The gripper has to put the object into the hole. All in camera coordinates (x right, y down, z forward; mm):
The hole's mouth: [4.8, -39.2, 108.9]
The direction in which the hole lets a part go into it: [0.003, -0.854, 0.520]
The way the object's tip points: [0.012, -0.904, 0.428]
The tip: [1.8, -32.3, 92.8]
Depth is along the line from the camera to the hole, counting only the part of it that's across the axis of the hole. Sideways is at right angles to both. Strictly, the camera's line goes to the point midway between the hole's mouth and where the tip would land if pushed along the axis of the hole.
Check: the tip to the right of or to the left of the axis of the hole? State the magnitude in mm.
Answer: Left, 2.5 mm
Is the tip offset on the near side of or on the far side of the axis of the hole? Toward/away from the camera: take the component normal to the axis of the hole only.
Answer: Near side
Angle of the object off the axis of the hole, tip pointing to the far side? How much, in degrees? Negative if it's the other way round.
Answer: -6
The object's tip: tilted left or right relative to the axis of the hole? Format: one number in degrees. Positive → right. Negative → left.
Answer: 1
